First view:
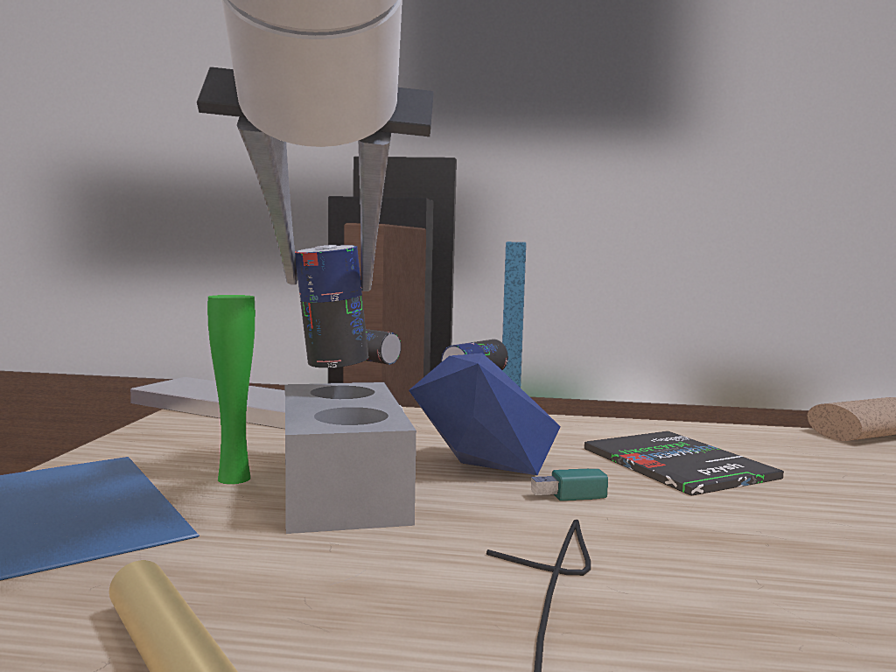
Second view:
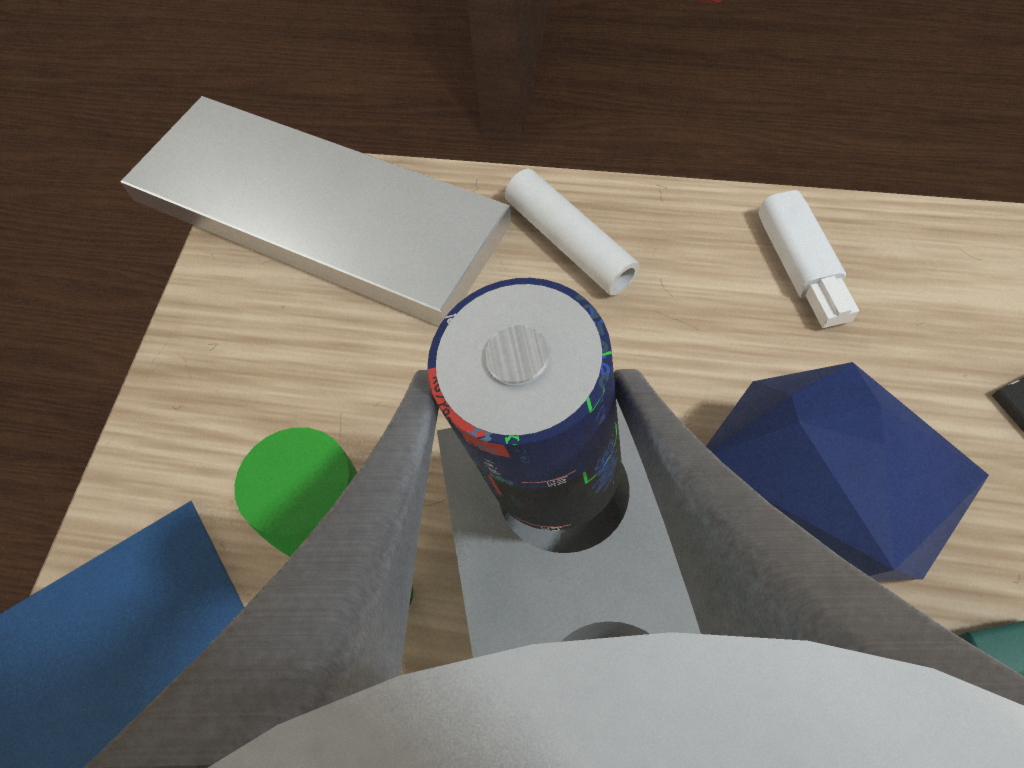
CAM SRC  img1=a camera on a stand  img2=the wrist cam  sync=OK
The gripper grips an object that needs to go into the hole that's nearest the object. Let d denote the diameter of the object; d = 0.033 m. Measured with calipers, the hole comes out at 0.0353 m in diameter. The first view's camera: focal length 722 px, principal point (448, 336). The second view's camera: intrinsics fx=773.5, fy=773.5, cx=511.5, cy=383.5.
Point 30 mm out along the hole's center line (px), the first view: (342, 338)
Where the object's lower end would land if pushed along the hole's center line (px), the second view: (554, 490)
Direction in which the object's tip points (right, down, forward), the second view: [0.16, 0.41, 0.90]
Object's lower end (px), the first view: (338, 360)
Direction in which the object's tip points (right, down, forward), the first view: [0.08, 0.98, 0.21]

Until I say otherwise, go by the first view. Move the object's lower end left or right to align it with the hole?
Right

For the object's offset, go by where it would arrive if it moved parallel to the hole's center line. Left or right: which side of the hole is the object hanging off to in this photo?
left
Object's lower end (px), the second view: (554, 465)
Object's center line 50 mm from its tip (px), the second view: (526, 382)
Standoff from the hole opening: 17.6 mm
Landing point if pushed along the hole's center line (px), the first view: (338, 392)
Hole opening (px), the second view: (563, 488)

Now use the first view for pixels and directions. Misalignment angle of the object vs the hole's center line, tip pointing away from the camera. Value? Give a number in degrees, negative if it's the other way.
3

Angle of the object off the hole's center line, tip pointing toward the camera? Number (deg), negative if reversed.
-3

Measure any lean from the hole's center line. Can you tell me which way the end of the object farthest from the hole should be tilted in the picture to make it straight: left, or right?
Right

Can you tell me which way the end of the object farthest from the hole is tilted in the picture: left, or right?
Left
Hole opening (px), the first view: (342, 392)
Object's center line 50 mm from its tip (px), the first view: (328, 269)

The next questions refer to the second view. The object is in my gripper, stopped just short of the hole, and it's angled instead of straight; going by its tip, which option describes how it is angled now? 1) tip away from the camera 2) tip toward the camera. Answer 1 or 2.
1

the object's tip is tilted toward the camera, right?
no
